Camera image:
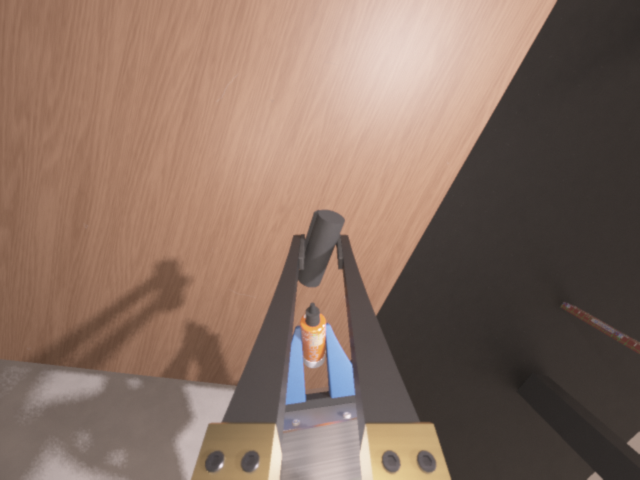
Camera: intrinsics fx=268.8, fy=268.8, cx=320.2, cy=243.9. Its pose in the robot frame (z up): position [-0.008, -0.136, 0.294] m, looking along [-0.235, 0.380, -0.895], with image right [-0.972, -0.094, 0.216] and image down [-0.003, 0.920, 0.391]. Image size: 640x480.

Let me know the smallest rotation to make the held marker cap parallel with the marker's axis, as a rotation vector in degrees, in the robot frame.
[2, 3, 17]

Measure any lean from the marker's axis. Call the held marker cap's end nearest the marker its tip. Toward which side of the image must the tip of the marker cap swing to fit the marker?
Right

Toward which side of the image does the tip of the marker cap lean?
Left

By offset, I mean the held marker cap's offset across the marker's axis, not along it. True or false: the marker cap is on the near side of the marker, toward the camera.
True

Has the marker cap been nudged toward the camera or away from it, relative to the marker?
Toward it

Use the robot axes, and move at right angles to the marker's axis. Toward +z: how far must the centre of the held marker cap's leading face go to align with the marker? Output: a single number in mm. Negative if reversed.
-1.4

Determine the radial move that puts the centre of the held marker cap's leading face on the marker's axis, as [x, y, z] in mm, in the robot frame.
[-2.1, -0.5, -1.4]

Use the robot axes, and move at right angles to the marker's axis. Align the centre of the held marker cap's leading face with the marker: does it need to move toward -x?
yes

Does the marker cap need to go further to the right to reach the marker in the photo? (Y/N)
Y

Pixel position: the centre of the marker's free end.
(312, 304)

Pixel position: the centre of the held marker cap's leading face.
(308, 279)

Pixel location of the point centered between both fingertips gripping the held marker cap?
(320, 239)

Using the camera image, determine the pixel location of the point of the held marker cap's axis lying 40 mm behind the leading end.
(328, 225)

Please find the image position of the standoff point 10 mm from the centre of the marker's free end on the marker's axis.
(312, 293)

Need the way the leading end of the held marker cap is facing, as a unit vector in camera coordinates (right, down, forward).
[-0.29, 0.81, 0.51]

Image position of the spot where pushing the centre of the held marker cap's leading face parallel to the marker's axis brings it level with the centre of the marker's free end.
(309, 306)
